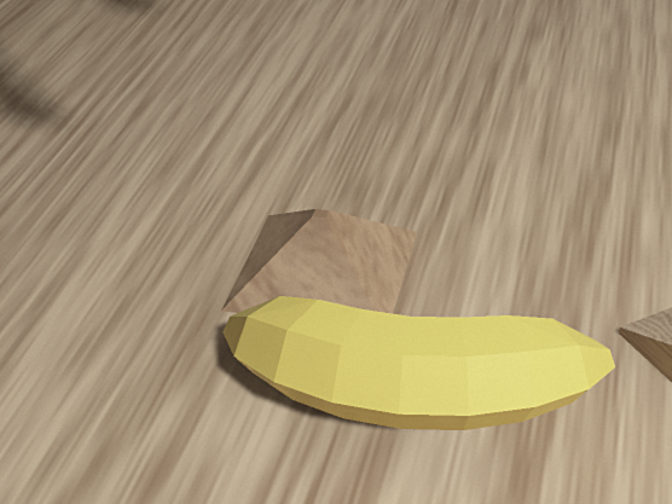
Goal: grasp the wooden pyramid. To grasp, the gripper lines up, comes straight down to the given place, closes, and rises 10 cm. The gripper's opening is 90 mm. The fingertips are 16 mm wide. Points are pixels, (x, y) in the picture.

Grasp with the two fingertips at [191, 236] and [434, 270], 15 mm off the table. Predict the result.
It slips out of the fingers as they lift.
